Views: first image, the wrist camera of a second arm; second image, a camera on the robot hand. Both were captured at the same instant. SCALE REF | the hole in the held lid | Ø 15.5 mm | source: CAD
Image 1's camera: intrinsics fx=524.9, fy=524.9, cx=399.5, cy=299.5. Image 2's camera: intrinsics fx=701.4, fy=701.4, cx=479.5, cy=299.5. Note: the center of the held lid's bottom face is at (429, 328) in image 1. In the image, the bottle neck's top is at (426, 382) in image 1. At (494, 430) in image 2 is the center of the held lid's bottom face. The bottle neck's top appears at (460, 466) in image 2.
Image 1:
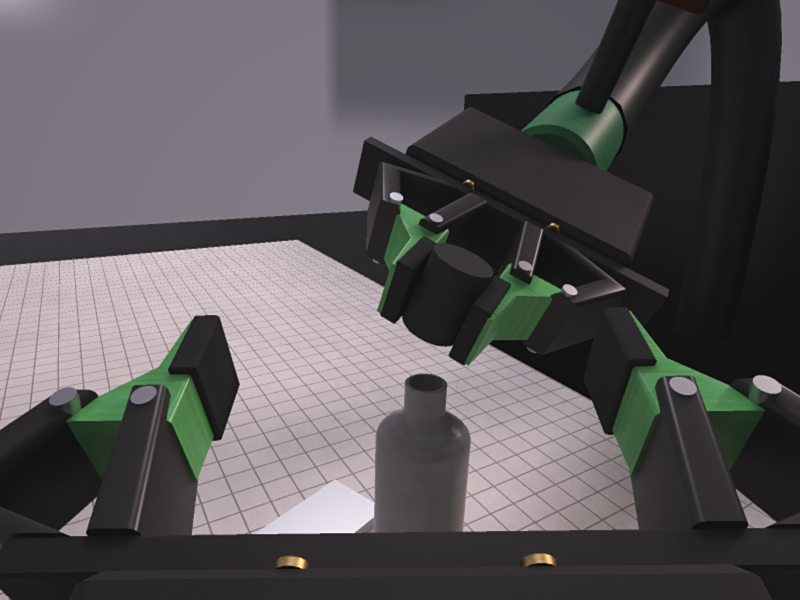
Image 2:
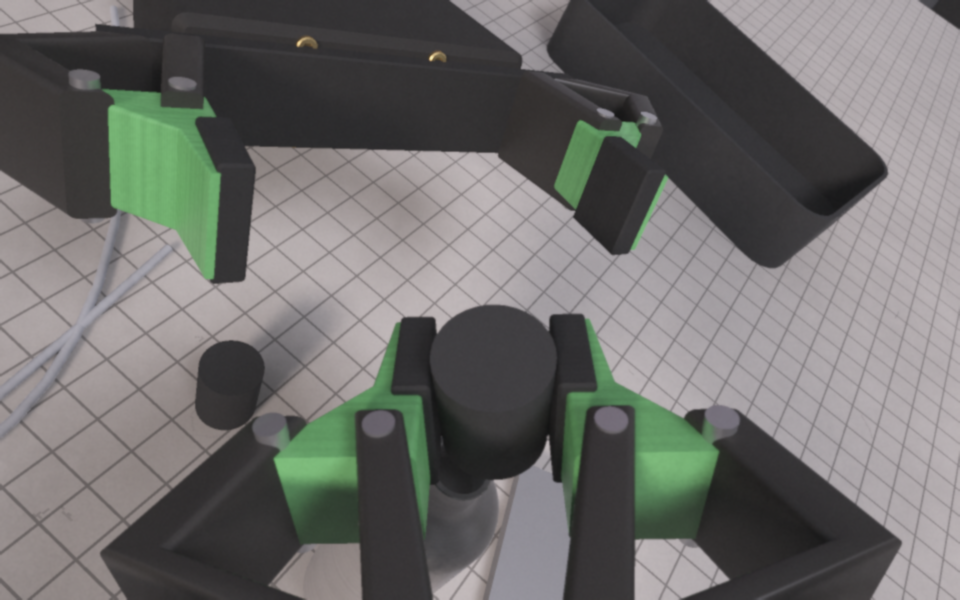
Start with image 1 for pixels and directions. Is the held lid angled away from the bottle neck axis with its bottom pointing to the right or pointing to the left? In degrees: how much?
20° left

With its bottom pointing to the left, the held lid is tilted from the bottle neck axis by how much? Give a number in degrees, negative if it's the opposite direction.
20

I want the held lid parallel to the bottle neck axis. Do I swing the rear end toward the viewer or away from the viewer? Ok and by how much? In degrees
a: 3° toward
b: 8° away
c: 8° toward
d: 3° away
b

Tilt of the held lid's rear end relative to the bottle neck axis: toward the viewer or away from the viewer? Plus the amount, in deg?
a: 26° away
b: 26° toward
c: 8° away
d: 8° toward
d

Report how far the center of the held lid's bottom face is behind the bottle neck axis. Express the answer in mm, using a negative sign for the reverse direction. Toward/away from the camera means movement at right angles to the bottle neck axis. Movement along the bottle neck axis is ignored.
1

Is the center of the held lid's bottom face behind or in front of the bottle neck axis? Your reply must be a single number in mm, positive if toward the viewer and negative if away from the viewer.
-1

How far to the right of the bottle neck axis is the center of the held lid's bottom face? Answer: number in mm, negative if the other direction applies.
0

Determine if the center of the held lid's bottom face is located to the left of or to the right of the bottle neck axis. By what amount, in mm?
0 mm

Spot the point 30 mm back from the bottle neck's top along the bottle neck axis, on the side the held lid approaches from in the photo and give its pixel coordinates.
(430, 295)

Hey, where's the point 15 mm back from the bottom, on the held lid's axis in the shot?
(449, 288)

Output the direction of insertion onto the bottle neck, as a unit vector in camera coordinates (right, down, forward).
[-0.03, 0.95, 0.32]

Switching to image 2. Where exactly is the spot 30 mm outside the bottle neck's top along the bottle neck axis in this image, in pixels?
(519, 399)

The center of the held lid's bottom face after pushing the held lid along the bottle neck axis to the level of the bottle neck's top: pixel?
(460, 469)

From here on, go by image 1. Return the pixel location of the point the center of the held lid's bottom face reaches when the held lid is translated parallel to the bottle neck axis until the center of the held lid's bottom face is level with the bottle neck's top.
(427, 382)

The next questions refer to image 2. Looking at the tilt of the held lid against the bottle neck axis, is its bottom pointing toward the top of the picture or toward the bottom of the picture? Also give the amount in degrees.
0°

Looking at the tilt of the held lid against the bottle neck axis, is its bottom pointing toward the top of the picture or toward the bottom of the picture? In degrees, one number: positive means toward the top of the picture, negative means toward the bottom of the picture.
0
